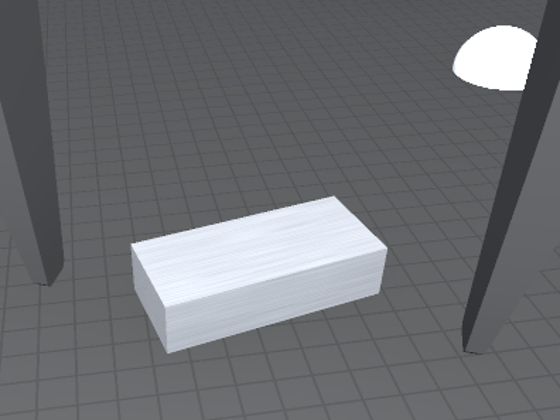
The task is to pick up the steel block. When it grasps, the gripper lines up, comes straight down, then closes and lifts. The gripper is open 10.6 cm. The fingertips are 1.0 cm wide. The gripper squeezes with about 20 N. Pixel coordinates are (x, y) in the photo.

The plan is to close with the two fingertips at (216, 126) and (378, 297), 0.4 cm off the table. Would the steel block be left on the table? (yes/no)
yes
